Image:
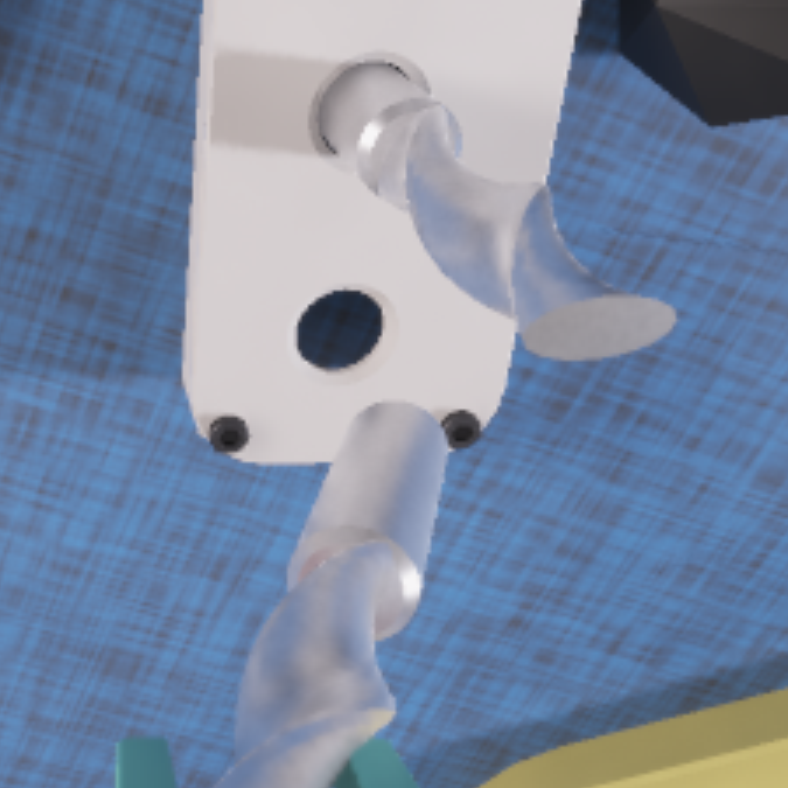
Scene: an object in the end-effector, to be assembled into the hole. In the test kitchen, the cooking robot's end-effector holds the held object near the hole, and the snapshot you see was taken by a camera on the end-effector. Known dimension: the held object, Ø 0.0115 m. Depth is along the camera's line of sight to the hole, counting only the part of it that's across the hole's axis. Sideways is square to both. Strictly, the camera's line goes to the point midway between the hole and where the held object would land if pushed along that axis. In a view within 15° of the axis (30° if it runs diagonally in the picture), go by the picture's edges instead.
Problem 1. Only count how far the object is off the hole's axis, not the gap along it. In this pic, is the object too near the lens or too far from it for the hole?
Too far
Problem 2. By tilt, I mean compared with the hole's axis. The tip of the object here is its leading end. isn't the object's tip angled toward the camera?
no
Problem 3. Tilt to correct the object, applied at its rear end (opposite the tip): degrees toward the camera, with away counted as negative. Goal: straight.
-19°
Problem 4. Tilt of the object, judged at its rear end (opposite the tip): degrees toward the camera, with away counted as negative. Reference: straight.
19°
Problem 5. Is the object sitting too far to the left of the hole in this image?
Yes
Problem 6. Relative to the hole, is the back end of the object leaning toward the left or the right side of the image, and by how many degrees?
Toward the left side, 14 degrees
